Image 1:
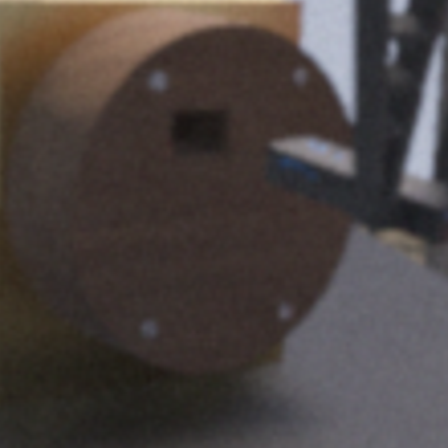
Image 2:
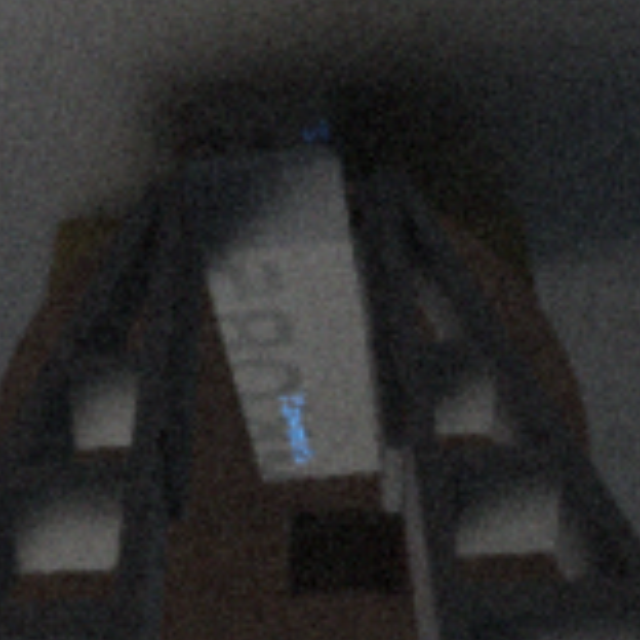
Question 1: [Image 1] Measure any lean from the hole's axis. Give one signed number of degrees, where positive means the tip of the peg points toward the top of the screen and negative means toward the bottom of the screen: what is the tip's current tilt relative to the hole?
3.9

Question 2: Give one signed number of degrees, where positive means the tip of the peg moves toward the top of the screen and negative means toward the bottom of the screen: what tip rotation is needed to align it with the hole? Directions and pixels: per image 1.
-3.9

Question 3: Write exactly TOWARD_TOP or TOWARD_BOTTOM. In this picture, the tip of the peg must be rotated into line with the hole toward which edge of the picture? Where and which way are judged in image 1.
TOWARD_BOTTOM

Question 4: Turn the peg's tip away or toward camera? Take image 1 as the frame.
away

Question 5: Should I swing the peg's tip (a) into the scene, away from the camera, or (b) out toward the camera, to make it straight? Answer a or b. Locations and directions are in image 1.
a

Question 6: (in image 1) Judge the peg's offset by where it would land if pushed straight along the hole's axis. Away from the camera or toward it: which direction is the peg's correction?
Toward the camera.

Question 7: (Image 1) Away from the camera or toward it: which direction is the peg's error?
Away from the camera.

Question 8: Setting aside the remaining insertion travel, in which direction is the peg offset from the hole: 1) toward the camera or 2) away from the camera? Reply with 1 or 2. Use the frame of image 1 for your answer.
2
